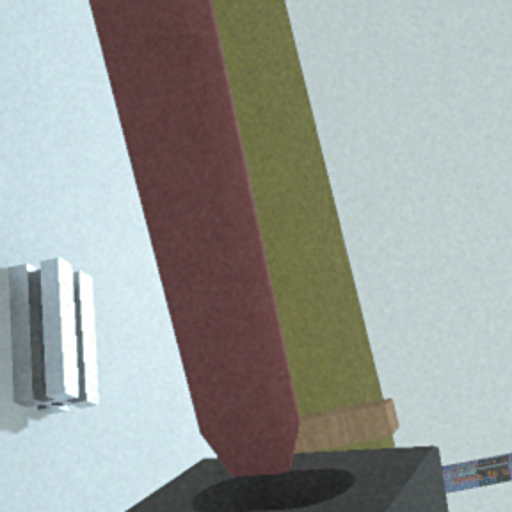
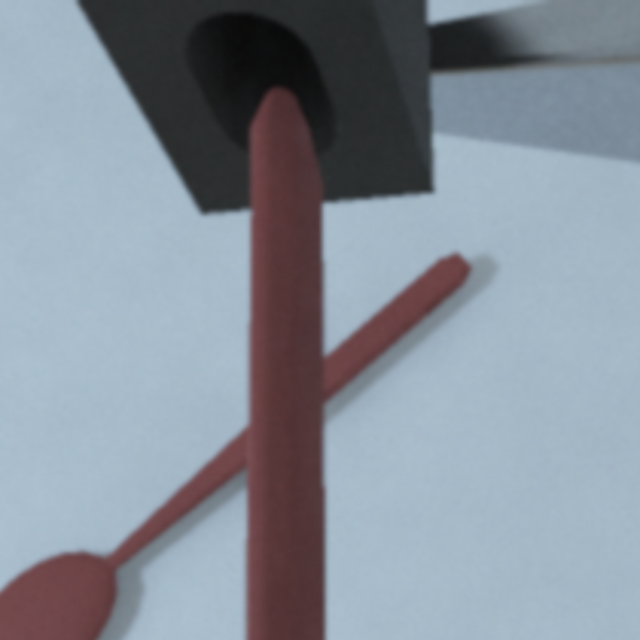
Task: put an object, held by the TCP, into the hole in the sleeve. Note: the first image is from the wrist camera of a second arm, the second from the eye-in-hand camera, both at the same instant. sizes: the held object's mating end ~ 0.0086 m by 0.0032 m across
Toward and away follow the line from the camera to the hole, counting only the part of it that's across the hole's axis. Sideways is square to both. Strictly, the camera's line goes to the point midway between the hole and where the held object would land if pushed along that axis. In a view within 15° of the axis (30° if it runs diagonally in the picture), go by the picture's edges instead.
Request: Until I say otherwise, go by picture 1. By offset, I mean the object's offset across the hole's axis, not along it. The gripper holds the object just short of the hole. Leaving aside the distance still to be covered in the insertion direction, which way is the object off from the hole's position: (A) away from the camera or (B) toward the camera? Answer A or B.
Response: B
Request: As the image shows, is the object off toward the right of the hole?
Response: No
